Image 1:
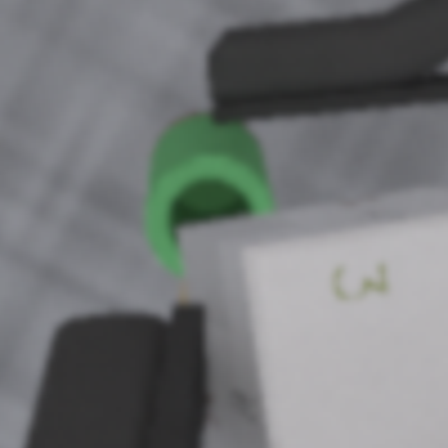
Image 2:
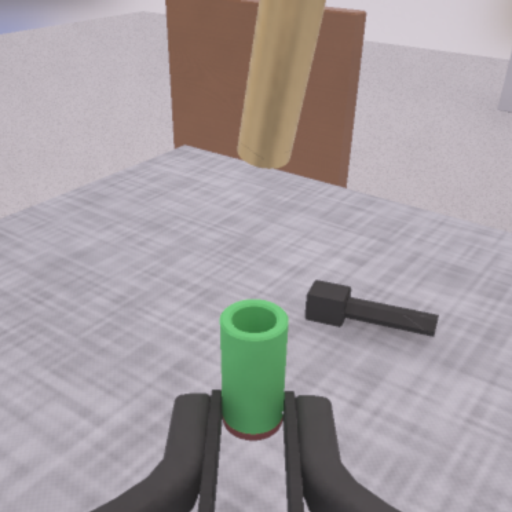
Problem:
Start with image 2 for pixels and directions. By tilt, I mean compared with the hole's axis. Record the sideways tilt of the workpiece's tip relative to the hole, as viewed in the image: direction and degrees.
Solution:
Left, 8.1°
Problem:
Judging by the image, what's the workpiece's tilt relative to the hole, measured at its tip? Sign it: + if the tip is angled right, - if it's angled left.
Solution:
-8.1°
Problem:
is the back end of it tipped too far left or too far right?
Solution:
right
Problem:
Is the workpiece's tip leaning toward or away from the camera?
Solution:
It's leaning away from the camera.
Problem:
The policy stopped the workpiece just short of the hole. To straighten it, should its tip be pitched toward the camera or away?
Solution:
Its tip should be pitched toward the camera.
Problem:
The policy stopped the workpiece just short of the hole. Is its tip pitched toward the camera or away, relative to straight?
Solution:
Its tip is pitched away from the camera.
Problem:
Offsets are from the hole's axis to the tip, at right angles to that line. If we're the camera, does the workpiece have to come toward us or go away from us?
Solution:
away from us
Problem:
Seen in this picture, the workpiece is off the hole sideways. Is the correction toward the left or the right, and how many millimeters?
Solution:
Toward the left, 1.0 mm
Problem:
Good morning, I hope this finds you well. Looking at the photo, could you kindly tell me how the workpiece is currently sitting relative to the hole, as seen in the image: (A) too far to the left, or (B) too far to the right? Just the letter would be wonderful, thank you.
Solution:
B
